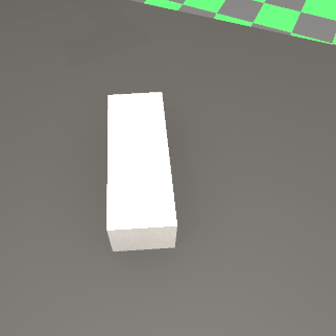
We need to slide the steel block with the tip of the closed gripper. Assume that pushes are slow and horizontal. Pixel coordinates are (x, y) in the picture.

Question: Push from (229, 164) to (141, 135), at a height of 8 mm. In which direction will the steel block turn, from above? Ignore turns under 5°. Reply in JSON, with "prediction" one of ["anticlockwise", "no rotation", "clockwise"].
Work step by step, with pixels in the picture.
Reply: In the picture, it goes mostly left.
The center of mass is at (139, 166).
The push's line passes above the center of mass.
Pushing left, above the center of mass, turns it counterclockwise.
Answer: {"prediction": "anticlockwise"}
